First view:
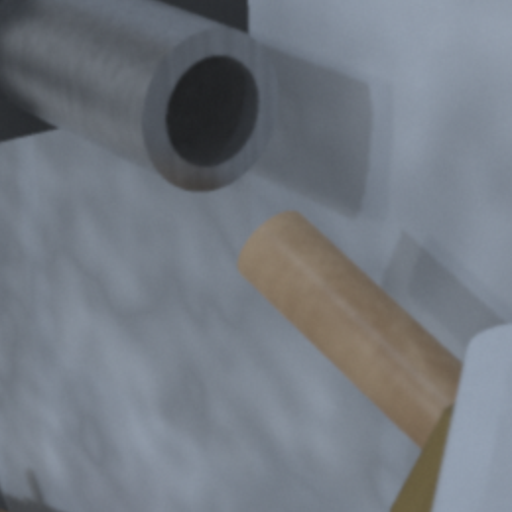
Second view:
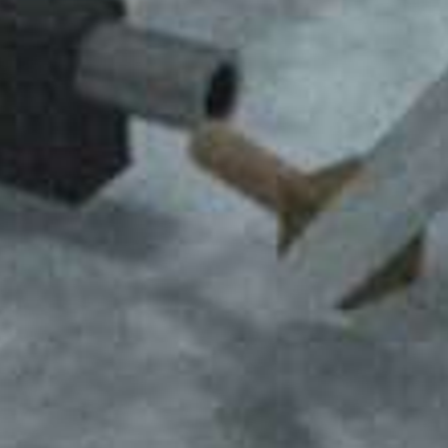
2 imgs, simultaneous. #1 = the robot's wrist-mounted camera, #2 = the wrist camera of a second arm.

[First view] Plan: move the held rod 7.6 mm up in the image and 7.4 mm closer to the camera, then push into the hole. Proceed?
Not yet. Tilt the held rod's tail end 16° up in the image and 13° closer to the camera, pivoting on its tip. Then make that move, and guide it straight in.
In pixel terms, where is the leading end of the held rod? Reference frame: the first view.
[271, 244]
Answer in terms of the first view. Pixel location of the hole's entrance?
[214, 112]
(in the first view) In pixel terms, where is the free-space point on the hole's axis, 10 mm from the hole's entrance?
[301, 150]
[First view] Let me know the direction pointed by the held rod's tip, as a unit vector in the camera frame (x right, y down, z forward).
[-0.72, -0.64, 0.28]
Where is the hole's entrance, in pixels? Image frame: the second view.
[220, 93]
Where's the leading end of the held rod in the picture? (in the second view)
[207, 143]
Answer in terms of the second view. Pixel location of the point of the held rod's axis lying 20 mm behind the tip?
[301, 201]
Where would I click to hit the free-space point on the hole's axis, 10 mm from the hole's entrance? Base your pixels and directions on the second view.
[280, 109]
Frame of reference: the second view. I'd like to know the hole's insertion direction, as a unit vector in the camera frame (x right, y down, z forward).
[-0.82, -0.34, 0.47]
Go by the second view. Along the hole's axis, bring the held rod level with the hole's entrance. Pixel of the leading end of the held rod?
[181, 135]
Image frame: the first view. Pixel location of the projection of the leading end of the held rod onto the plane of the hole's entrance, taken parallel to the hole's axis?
[237, 226]
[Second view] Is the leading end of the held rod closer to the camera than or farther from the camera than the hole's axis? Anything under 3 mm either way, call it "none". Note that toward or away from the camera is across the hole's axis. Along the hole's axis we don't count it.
closer
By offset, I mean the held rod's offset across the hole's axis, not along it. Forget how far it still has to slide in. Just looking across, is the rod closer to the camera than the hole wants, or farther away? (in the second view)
closer
